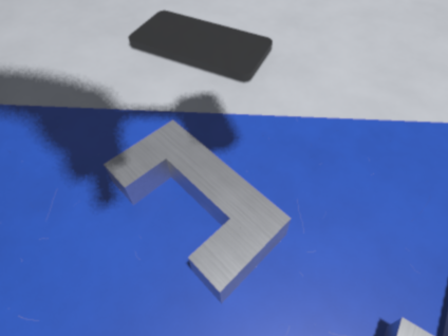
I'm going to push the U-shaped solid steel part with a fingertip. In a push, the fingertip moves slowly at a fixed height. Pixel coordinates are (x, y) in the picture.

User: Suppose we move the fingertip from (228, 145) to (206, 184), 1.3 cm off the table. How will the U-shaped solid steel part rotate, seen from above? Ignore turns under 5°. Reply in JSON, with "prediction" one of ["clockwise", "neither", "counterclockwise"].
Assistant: {"prediction": "neither"}
